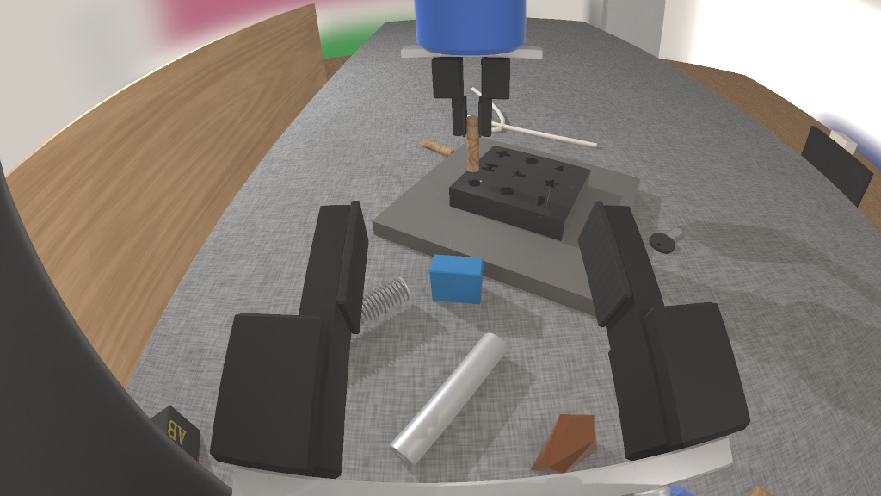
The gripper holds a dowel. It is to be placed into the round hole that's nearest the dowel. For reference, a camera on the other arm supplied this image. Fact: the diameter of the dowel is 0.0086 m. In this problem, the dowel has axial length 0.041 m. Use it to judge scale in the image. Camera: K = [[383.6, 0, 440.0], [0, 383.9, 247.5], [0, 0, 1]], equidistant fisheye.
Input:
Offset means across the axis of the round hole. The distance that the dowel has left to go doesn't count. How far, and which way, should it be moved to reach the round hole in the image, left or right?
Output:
1.2 mm right
